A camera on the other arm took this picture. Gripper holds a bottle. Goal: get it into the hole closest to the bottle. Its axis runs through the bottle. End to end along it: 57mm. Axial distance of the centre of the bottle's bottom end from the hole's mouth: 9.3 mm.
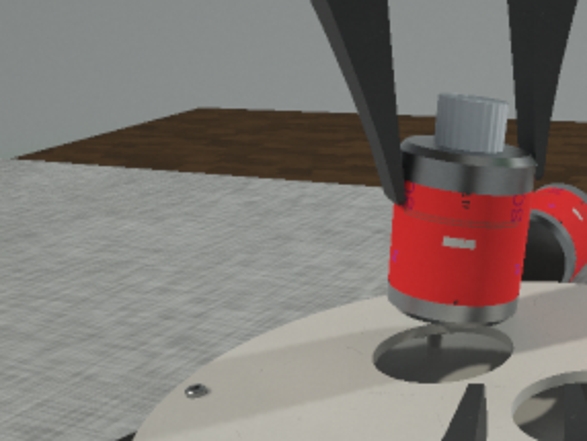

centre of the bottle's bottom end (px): (451, 307)
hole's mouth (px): (443, 350)
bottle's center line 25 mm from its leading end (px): (460, 220)
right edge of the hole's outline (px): (513, 344)
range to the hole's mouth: 24.5 cm
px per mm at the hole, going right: 3.6
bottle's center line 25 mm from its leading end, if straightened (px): (443, 221)
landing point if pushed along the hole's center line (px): (454, 337)
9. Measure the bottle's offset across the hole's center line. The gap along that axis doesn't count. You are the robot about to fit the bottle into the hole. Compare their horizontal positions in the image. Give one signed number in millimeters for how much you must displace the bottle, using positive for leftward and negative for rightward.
+3.5 mm
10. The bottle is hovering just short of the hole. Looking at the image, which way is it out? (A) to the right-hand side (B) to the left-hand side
A
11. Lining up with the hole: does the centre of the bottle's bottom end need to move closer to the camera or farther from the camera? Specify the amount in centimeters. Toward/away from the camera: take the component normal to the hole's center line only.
0.79 cm closer
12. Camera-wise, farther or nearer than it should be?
Farther
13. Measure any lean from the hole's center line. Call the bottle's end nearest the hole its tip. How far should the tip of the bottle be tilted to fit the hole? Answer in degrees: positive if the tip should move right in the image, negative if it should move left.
+11°
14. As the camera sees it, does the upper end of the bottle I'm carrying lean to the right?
Yes
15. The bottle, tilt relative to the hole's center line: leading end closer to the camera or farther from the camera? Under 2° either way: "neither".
closer
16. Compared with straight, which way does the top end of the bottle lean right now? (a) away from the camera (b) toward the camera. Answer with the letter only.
a
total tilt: 11°
